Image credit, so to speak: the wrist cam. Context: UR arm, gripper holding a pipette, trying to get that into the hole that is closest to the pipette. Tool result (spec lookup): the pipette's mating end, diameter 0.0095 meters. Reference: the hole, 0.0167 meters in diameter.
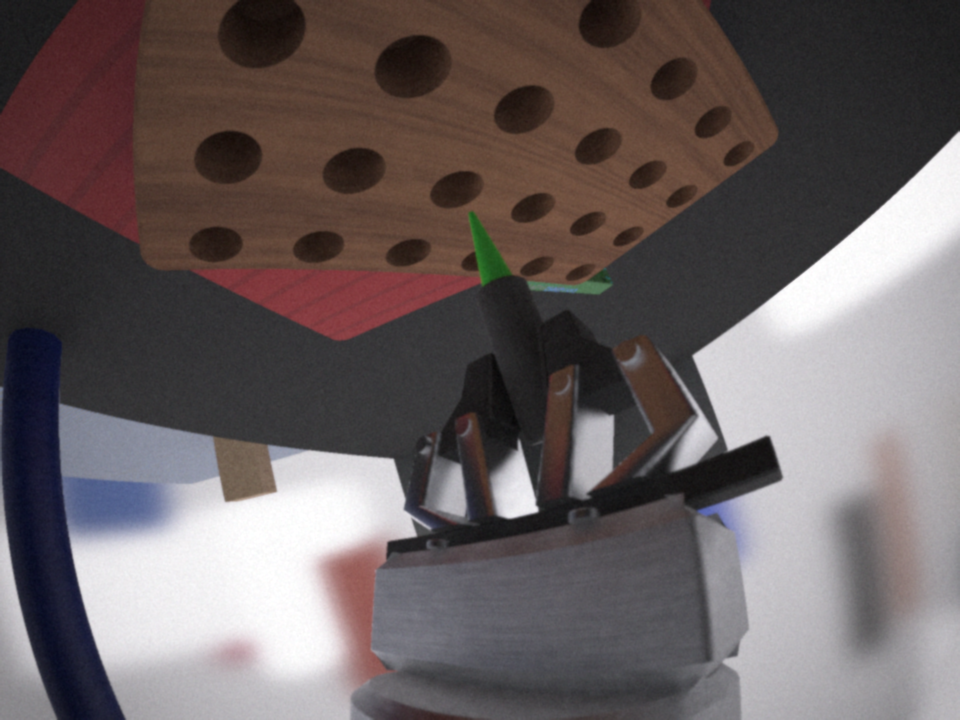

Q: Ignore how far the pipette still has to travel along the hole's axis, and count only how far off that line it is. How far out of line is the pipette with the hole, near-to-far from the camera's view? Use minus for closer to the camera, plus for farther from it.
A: +3 mm
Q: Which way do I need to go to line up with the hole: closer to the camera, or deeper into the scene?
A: Closer to the camera.
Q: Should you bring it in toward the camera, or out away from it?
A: In toward the camera
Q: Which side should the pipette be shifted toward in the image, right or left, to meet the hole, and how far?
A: Left, 1 mm
